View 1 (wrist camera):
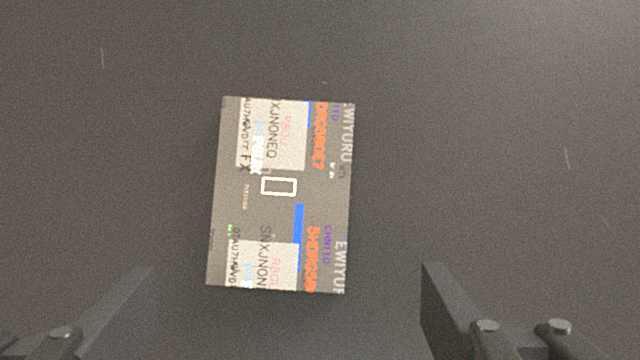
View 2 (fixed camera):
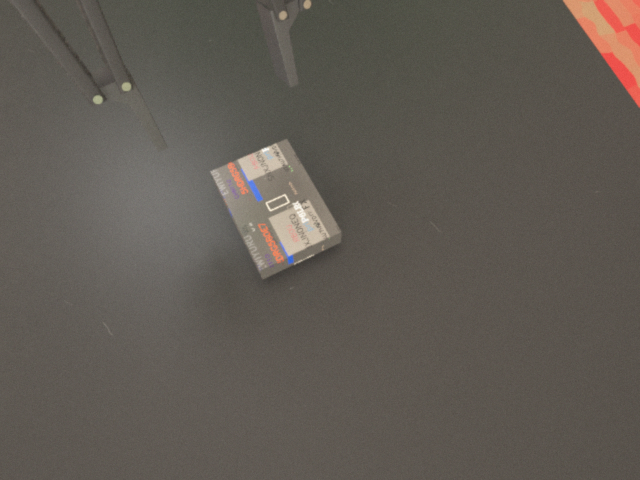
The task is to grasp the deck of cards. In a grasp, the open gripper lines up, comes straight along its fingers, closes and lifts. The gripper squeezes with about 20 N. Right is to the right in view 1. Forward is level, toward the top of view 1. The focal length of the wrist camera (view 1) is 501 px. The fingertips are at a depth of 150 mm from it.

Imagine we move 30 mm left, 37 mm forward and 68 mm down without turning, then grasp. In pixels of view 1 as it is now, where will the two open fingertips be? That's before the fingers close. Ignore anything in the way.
(141, 195) and (319, 192)

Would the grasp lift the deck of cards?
No.

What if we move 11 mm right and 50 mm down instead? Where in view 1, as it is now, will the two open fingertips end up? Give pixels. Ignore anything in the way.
(226, 284) and (424, 281)

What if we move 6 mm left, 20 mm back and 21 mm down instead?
(157, 351) and (393, 347)
